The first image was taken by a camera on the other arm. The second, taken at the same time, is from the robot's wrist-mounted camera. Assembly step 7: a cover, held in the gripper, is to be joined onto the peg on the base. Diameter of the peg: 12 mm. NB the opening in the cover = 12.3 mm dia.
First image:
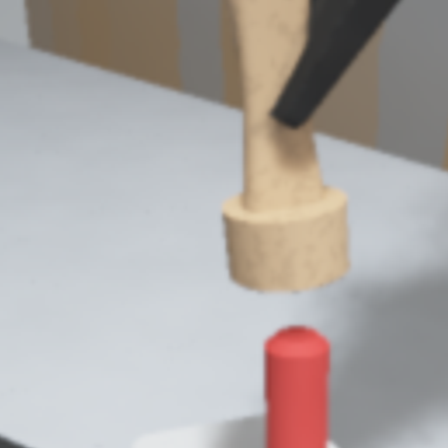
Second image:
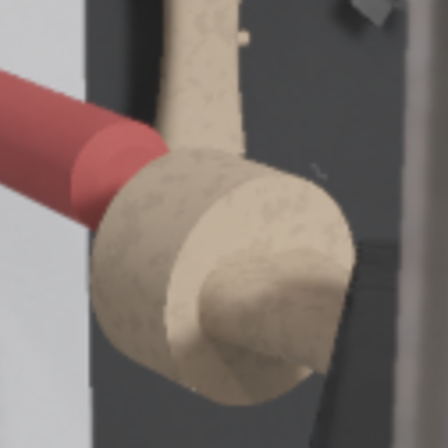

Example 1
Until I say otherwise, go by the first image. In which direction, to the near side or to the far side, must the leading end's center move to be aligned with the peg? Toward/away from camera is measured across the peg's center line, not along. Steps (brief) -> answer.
The first image: leading end at x=289, y=270, peg at x=296, y=334
The second image: leading end at x=182, y=257, peg at x=132, y=184
Let g be the gap along the axis, d the offset away from the first image's camera, and s the offset to the right in the first image
s ≈ -1.3 mm
In the first image it looks 11.4 mm out along the axis: 0.92 g + 0.39 d = 11.4
In the second image it looks 4.5 mm across the axis (down is positive): 0.99 d + 0.13 s = 4.5
Solving: g = 10.4 mm, d = 4.7 mm
Final answer: near side
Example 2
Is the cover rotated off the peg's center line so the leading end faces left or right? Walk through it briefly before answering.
Leading end at x=289, y=270
30 mm back along its center line: x=275, y=99
If it were straight, that would be at x=288, y=98
The difference has a component of 13.2 px left
At about 5.97 px/mm, that's 13.2 / 5.97 = 2.2 mm
Its tail end leans asin(2.2 / 30) = 4° that way, so its leading end points right
Final answer: right
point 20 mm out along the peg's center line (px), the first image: x=296, y=226
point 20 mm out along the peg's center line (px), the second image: x=241, y=233
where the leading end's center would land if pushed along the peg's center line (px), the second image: x=128, y=231
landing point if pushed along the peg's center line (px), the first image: x=289, y=324
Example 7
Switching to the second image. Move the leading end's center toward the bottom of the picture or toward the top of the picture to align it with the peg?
up
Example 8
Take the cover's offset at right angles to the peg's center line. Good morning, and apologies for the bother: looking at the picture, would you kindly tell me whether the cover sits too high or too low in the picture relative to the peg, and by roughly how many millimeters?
Too low, by 4.4 mm
